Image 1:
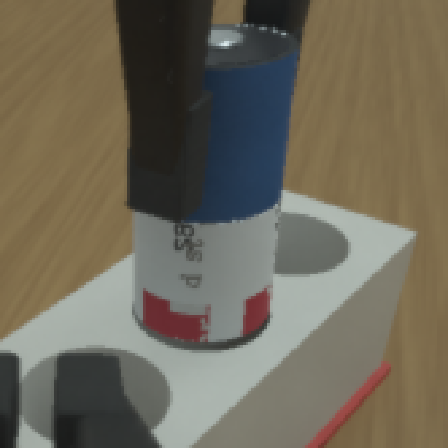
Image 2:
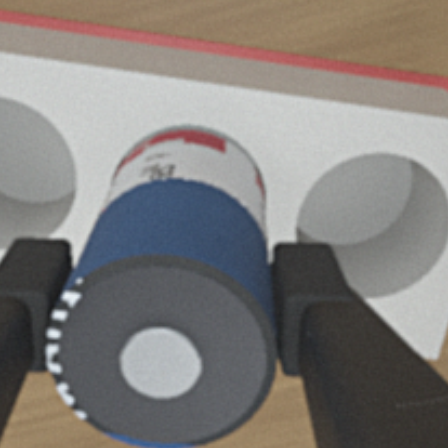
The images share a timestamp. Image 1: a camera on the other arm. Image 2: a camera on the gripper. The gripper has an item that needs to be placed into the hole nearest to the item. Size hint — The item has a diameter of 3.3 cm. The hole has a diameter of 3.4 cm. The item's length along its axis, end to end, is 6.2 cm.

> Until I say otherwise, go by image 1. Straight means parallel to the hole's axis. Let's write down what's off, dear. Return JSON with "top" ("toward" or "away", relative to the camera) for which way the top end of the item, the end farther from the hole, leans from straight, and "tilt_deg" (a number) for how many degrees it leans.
{"top": "away", "tilt_deg": 3}

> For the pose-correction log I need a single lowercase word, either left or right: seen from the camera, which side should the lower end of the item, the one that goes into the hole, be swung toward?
left

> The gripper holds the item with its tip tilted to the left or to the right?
The tip is tilted to the right.

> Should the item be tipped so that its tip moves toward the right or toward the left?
Its tip should move toward the left.
